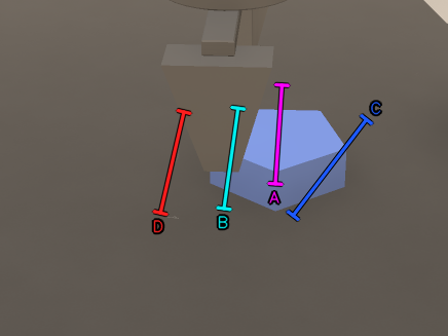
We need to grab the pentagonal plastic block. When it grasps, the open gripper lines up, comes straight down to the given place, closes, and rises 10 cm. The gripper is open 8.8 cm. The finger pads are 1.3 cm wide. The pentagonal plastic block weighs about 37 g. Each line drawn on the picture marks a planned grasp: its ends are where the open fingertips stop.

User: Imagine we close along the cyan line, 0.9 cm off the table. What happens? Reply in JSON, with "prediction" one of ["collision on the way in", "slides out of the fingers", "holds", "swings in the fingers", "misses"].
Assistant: {"prediction": "holds"}
